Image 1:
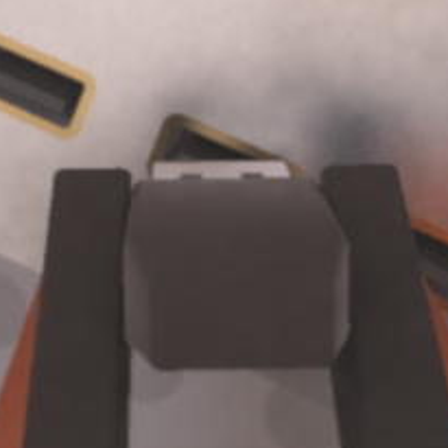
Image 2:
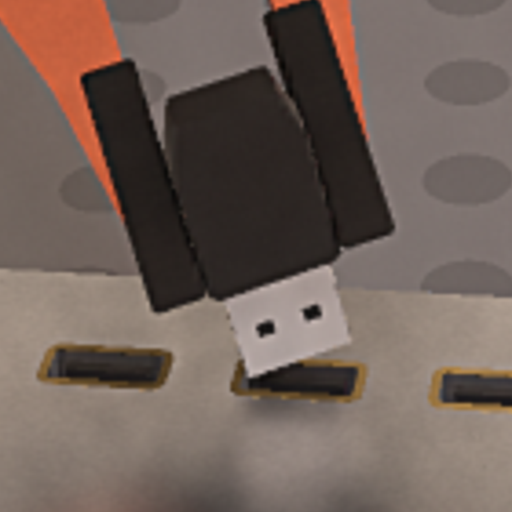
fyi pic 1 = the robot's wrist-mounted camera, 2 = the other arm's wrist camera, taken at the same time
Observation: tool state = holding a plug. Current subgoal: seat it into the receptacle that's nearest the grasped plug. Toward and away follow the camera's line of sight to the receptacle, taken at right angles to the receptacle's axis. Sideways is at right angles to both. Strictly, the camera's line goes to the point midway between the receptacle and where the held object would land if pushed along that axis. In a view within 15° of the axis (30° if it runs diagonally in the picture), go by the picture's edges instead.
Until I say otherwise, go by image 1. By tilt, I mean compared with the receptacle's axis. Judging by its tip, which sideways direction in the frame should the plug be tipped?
Right

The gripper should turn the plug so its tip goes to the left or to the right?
So the tip goes to the right.

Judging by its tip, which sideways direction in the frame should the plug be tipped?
Right

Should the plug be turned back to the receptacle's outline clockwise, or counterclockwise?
clockwise

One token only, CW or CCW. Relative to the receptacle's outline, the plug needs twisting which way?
CW

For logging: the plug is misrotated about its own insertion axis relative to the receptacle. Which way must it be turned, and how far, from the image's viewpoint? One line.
clockwise 23 degrees

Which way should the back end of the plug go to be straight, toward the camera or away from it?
Away from the camera, by 6°.

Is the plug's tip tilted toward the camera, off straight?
No.

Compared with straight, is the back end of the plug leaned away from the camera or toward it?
Toward the camera
